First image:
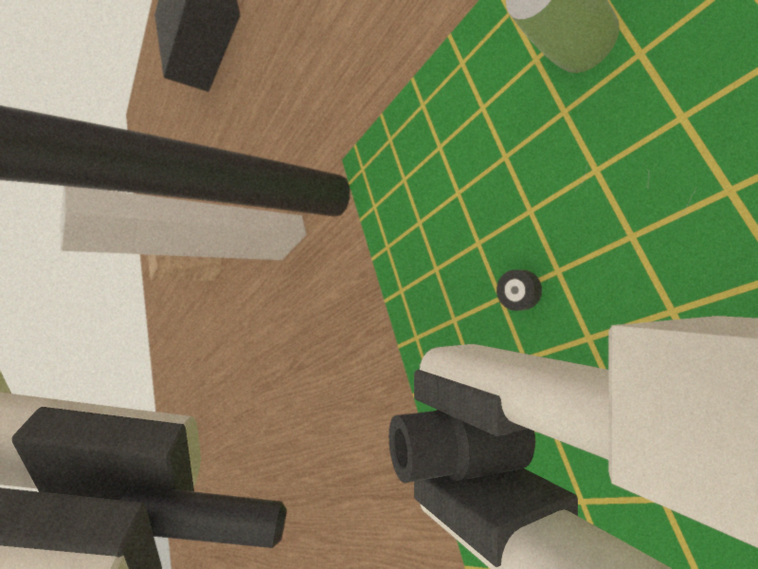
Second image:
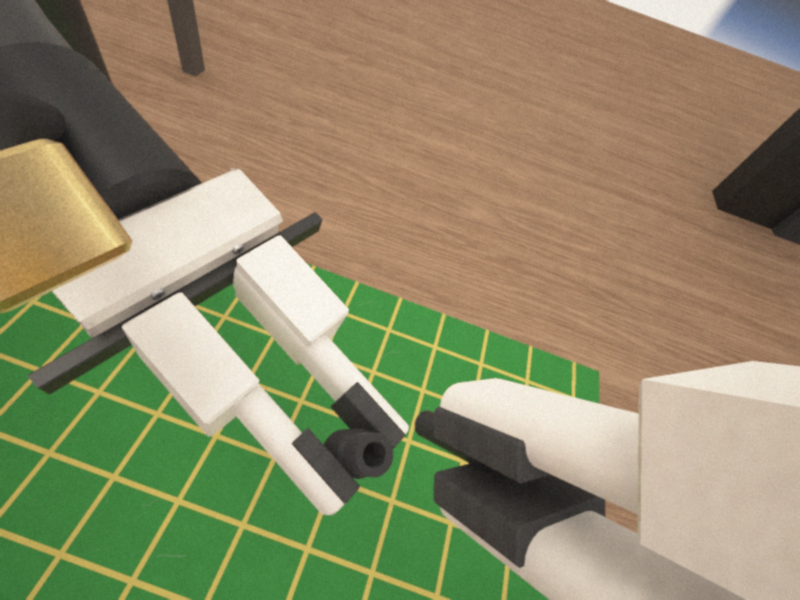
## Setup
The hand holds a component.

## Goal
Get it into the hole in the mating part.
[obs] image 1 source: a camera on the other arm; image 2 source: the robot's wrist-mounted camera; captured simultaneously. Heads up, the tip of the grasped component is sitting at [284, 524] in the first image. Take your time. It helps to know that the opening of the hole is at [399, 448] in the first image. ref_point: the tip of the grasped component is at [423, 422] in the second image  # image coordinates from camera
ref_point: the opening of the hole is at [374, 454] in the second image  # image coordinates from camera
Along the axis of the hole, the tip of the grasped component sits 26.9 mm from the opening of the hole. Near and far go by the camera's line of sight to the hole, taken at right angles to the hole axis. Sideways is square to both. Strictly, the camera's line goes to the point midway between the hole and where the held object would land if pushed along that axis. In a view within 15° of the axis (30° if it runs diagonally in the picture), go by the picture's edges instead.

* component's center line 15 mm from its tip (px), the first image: [207, 516]
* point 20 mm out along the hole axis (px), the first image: [314, 460]
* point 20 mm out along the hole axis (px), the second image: [402, 457]
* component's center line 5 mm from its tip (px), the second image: [432, 426]
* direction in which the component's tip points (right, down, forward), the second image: [-0.50, -0.01, 0.87]
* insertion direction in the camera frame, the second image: [-0.47, 0.28, 0.84]
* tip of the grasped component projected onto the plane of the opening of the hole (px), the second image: [384, 424]
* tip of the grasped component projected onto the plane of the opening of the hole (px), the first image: [408, 500]

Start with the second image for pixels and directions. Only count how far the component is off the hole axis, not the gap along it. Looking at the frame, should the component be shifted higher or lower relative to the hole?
Lower

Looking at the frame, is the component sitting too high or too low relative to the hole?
Too high

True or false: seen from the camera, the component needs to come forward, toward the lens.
True

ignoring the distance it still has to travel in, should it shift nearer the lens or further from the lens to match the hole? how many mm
nearer the lens, 3.3 mm

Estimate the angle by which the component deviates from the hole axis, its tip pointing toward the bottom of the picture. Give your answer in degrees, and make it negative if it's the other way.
-16

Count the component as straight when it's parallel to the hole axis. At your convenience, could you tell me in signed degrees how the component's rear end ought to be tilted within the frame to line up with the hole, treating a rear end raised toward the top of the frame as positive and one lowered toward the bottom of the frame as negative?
+16°
